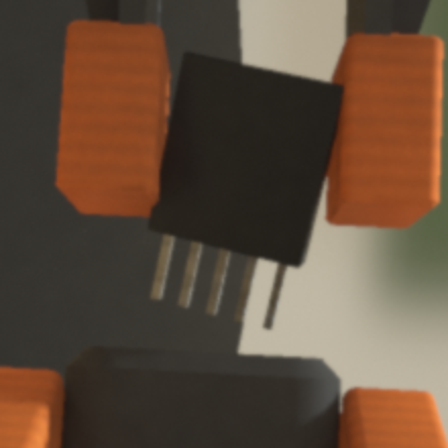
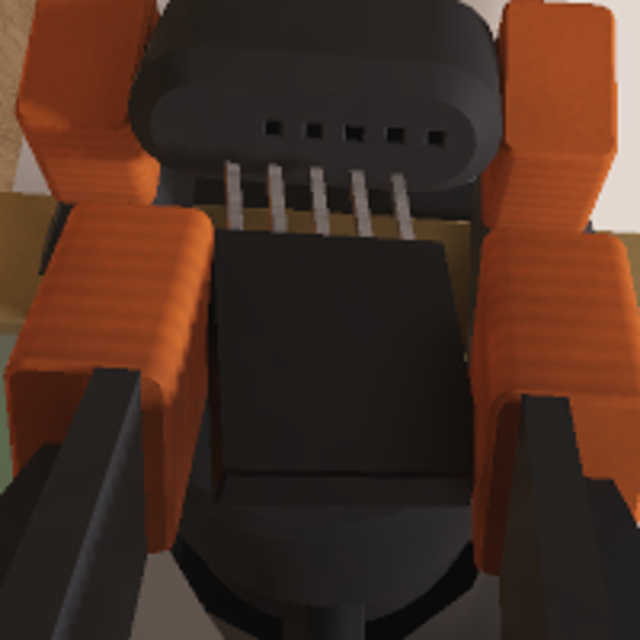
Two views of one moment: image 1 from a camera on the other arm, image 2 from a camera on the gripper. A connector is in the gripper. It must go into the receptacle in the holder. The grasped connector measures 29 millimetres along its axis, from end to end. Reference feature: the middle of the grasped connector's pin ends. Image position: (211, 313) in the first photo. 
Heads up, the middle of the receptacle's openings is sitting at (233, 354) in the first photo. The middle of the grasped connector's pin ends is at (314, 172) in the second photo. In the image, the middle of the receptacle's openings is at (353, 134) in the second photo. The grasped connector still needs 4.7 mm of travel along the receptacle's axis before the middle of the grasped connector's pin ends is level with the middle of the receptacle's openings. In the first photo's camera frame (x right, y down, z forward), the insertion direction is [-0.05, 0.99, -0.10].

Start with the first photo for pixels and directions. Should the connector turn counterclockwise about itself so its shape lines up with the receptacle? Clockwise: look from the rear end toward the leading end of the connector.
Yes

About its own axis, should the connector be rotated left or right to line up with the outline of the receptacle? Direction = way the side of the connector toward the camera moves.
Right

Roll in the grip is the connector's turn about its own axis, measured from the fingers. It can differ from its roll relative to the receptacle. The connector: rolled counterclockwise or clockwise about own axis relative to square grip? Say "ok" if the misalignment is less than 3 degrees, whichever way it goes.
Clockwise

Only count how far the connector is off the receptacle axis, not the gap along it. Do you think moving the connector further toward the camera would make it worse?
Yes

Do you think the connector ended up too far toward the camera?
Yes

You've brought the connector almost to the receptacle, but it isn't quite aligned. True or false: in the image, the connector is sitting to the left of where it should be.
True

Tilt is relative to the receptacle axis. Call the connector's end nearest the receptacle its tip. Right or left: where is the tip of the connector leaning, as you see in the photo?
left

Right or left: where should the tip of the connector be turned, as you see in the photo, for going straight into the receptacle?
right

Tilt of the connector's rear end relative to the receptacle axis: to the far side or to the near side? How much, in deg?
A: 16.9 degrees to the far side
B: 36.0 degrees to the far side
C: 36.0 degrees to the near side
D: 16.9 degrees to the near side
D

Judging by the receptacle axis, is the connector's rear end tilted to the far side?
No
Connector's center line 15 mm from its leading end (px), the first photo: (238, 190)
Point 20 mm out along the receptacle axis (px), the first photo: (241, 190)
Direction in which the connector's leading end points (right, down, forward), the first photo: [-0.21, 0.96, 0.20]
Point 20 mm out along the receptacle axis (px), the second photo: (338, 273)
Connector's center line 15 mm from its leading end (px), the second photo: (332, 322)
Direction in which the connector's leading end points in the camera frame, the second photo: [-0.12, -0.70, 0.70]
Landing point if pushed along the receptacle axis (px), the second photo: (319, 143)
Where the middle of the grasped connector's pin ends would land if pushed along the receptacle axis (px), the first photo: (209, 352)

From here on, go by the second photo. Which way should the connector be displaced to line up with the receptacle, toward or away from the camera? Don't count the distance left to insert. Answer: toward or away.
toward
